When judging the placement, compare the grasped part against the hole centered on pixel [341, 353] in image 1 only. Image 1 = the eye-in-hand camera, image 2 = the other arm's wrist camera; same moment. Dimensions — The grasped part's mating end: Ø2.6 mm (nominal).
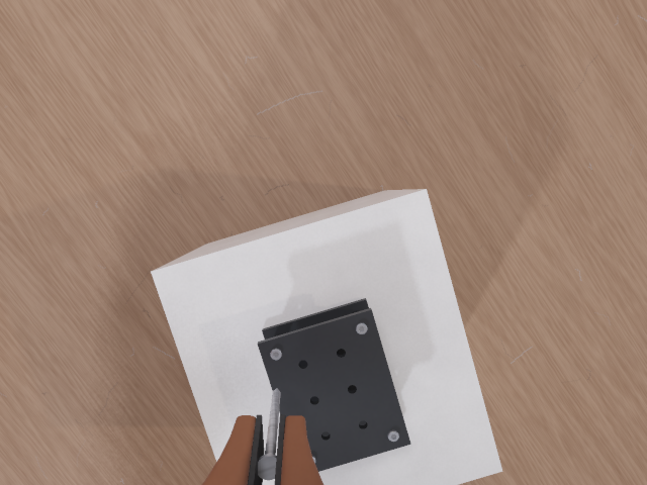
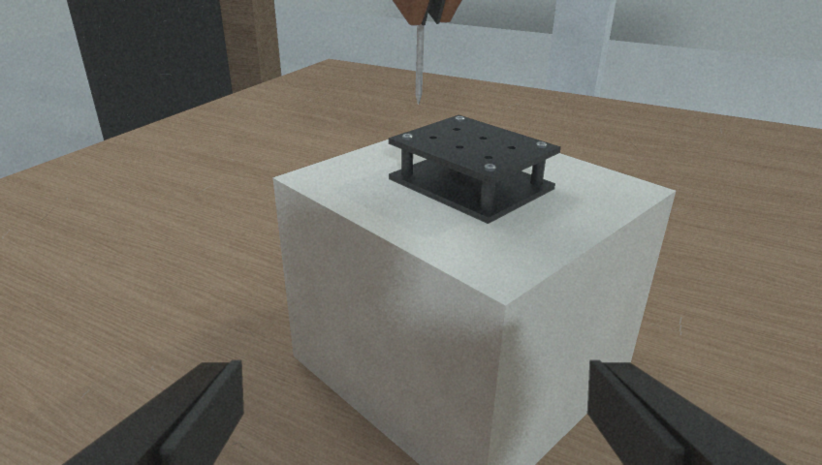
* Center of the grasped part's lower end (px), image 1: (277, 388)
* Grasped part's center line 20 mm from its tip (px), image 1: (274, 416)
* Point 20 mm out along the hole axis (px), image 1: (345, 374)
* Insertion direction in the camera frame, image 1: [-0.03, -0.11, 0.99]
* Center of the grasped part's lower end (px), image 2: (418, 104)
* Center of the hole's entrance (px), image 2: (456, 129)
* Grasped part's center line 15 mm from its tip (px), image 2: (419, 65)
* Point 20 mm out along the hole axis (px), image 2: (459, 82)
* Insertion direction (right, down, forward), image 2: [0.00, 0.87, 0.50]
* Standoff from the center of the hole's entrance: 15.7 mm
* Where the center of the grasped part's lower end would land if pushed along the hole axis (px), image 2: (417, 142)
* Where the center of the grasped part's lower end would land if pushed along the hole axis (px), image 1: (280, 370)
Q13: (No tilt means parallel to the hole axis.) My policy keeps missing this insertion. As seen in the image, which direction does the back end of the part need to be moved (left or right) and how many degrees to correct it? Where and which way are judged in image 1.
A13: Left, 2 degrees
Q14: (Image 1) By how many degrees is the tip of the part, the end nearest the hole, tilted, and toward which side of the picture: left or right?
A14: 2° to the left
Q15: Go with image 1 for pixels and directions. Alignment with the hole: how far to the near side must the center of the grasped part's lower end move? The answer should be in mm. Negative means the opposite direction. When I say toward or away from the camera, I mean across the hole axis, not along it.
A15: +6.3
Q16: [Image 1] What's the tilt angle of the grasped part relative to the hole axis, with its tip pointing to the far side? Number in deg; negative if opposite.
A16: +2
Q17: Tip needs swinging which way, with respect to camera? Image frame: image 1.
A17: Toward the camera.
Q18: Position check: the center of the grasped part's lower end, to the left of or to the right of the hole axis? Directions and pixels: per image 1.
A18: Left
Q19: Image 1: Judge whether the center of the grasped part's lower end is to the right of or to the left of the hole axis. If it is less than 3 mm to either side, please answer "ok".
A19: Left
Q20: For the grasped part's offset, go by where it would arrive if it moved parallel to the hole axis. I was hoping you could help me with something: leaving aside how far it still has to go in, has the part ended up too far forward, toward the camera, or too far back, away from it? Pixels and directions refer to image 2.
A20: forward
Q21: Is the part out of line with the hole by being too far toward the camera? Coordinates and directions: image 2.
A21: Yes
